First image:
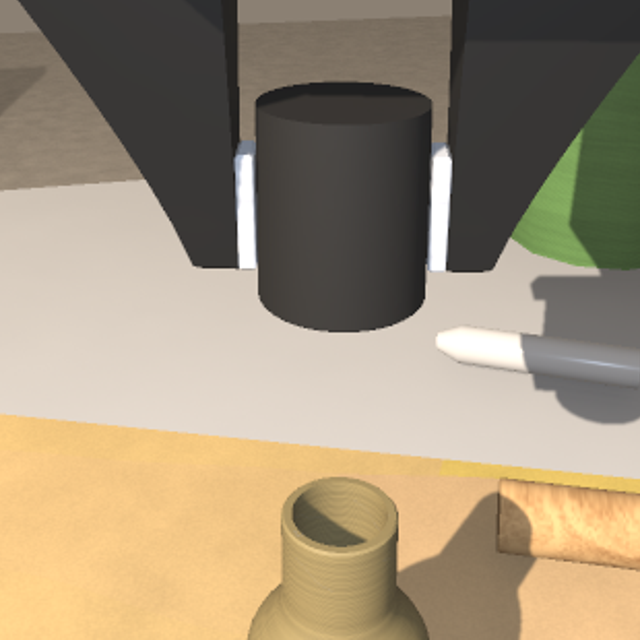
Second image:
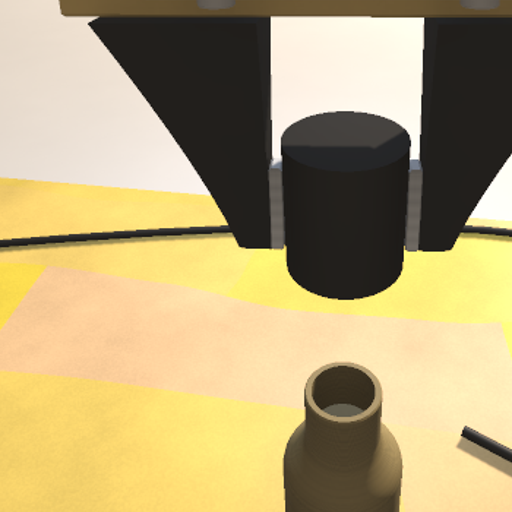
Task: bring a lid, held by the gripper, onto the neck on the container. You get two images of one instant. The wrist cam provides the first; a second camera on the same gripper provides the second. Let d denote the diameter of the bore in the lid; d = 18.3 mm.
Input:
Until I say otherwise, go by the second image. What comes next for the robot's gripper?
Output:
It's lined up and straight, so slide it straight on.
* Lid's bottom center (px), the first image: [341, 293]
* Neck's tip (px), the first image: [339, 512]
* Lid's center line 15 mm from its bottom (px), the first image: [342, 187]
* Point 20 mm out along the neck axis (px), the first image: [340, 391]
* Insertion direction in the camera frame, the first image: [0.00, 0.96, 0.29]
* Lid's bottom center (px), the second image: [344, 261]
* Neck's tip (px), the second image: [343, 390]
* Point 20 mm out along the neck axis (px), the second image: [343, 321]
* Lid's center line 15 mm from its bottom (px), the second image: [345, 195]
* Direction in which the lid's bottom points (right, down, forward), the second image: [0.01, 0.87, 0.49]
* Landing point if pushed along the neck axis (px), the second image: [343, 389]
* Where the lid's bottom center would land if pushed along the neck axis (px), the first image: [339, 514]
